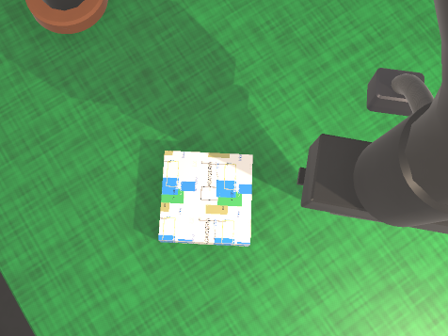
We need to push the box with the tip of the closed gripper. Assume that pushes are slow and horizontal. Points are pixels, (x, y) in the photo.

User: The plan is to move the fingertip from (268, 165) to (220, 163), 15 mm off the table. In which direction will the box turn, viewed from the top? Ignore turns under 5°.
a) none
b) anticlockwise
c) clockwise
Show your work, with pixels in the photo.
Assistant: In the photo, it goes mostly left.
The center of mass is at (206, 198).
The push's line passes above the center of mass.
Pushing left, above the center of mass, turns it counterclockwise.
Answer: b
